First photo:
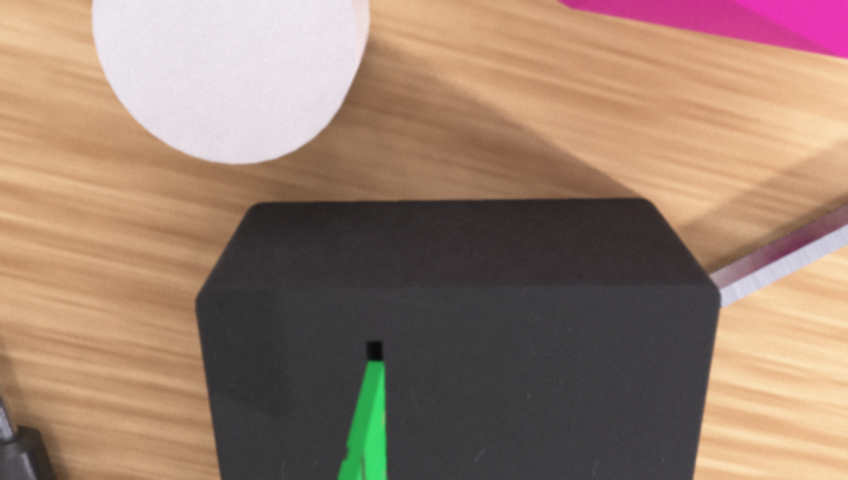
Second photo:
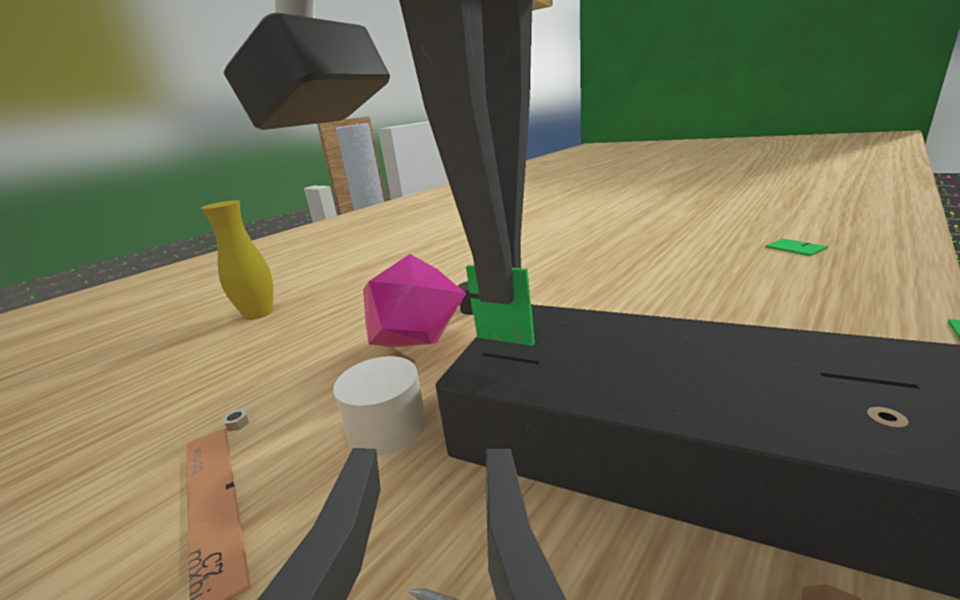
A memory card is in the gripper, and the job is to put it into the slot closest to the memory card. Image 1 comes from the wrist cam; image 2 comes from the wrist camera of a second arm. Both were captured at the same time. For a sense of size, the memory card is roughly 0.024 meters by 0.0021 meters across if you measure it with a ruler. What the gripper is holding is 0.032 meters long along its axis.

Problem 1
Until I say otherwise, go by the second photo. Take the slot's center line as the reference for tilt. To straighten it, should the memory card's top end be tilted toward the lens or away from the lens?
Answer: Away from the lens, 4 degrees.
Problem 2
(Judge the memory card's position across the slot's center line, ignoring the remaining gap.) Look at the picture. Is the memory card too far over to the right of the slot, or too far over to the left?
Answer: left
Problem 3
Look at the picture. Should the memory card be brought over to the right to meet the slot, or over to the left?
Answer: right
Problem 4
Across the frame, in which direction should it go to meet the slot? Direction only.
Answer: right
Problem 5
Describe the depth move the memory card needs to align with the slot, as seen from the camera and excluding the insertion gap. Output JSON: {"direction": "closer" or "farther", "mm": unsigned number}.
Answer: {"direction": "closer", "mm": 1.3}
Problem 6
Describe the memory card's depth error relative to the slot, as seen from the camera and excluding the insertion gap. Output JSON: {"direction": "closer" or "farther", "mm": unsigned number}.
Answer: {"direction": "farther", "mm": 1.3}
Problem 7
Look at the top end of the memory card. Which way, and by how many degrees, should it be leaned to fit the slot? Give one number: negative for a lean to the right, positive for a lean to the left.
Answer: -2°
